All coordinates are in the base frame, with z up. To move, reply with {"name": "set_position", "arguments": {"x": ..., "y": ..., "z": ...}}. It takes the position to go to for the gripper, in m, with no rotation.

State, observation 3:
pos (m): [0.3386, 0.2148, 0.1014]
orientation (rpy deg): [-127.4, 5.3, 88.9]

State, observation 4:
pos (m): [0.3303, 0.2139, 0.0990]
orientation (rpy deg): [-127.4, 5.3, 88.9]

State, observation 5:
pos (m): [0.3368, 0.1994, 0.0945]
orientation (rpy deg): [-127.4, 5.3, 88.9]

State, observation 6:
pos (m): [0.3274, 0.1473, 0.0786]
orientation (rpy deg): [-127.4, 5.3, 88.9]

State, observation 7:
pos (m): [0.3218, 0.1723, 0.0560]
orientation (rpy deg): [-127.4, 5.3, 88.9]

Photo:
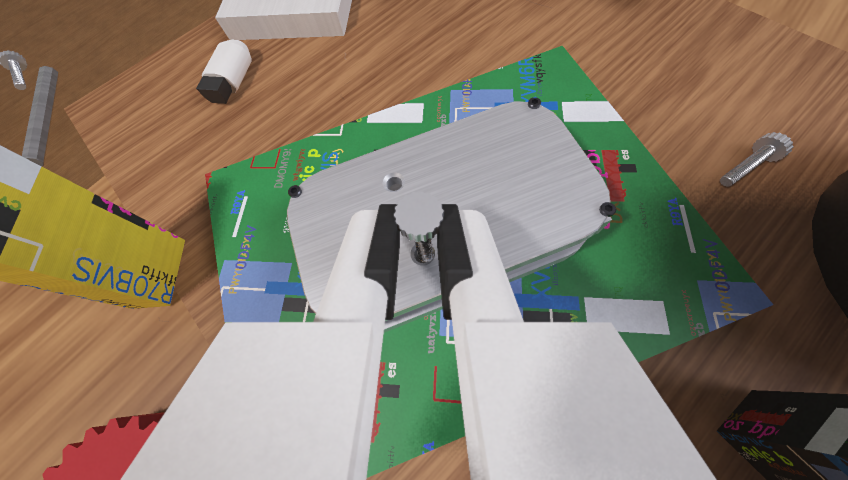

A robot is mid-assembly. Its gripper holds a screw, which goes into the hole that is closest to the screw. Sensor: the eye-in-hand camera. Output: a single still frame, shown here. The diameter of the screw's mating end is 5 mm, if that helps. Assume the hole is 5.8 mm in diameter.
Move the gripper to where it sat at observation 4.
{"name": "set_position", "arguments": {"x": 0.3303, "y": 0.2139, "z": 0.0990}}

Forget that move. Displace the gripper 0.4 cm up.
{"name": "set_position", "arguments": {"x": 0.3218, "y": 0.1723, "z": 0.0600}}

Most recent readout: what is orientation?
[-127.4, 5.3, 88.9]
